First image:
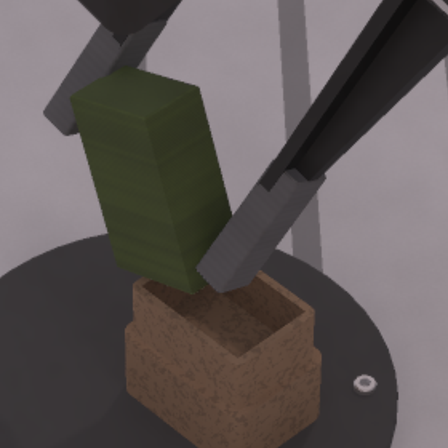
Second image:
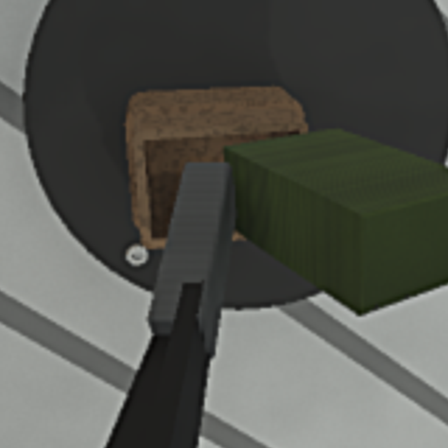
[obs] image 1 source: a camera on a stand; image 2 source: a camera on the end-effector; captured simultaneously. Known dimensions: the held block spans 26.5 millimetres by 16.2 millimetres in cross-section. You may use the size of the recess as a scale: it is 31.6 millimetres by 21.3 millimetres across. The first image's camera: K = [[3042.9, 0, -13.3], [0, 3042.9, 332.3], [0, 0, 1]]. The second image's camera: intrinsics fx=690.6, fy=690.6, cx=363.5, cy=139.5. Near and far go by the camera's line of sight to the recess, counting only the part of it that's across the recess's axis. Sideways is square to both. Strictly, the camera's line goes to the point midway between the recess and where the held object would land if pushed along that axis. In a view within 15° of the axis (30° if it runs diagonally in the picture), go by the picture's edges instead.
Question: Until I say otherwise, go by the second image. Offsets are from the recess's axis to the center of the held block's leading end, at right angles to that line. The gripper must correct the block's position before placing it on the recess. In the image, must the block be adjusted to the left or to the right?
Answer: To the left
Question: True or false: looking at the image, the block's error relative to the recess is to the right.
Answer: True
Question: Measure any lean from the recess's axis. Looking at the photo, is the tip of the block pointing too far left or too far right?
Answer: It's pointing too far left.
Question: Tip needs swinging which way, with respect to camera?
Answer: Away from the camera.
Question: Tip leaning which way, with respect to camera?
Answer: Toward the camera.
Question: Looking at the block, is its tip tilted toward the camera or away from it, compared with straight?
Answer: toward
